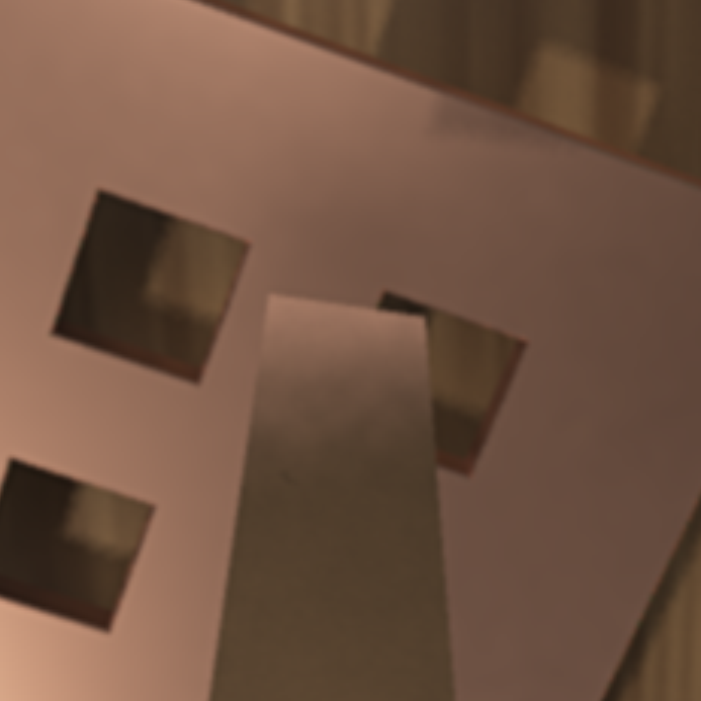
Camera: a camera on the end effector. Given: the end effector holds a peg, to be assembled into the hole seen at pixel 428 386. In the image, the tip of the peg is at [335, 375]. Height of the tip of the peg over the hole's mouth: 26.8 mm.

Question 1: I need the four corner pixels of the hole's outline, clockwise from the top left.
[384, 291], [528, 342], [470, 477], [330, 429]
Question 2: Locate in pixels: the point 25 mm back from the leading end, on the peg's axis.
[330, 474]
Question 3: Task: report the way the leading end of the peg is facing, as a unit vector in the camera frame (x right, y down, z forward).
[0.03, -0.43, 0.90]
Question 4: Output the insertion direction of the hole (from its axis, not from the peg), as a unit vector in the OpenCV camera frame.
[-0.01, -0.39, 0.92]
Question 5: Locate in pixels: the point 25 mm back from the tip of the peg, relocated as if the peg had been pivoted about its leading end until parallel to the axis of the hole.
[341, 461]
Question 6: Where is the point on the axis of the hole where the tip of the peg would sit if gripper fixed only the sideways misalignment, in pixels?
[446, 467]
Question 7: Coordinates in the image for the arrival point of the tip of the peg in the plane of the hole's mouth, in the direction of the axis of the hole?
[329, 303]
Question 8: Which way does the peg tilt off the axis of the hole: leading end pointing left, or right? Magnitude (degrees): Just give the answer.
3° right
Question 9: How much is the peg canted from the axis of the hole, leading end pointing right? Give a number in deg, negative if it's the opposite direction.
3
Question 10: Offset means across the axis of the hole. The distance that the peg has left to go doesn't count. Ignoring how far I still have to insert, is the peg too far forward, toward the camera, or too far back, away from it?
It's too far forward.
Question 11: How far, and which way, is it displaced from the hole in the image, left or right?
10.1 mm left
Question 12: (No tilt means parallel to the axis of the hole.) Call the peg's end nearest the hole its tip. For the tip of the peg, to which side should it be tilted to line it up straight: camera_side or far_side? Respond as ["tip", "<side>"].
["tip", "far_side"]
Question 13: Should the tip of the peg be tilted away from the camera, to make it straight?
Yes
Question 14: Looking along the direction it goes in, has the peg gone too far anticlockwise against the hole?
Yes
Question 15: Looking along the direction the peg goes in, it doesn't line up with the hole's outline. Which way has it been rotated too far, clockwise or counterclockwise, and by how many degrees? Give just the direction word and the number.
counterclockwise 12
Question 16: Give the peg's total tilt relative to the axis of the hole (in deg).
4
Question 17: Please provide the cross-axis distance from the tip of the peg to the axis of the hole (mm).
15.8
